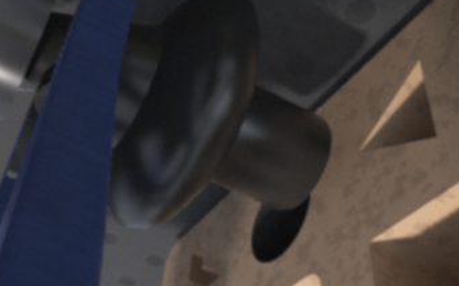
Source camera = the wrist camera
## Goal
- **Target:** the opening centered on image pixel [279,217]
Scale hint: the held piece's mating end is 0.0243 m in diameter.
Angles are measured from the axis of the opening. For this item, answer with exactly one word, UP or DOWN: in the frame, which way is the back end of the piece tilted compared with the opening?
DOWN
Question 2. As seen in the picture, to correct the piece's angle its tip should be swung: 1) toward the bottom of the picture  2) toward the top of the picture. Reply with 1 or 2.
1
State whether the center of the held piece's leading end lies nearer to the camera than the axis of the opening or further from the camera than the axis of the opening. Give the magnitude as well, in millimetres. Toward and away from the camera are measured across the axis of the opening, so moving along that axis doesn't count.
13.3 mm nearer
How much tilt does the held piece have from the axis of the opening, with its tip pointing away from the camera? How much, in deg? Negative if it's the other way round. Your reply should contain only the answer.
0
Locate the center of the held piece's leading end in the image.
x=300, y=164
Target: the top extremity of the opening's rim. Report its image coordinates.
x=300, y=174
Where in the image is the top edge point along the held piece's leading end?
x=321, y=119
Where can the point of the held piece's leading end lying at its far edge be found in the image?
x=280, y=157
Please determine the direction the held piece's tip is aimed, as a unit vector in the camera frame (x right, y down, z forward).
[0.90, 0.38, 0.23]
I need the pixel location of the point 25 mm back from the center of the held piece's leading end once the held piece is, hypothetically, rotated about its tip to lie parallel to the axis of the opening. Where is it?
x=210, y=119
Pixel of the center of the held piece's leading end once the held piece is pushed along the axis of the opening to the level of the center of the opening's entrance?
x=328, y=177
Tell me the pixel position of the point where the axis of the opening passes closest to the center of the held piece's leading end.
x=253, y=205
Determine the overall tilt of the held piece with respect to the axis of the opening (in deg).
2
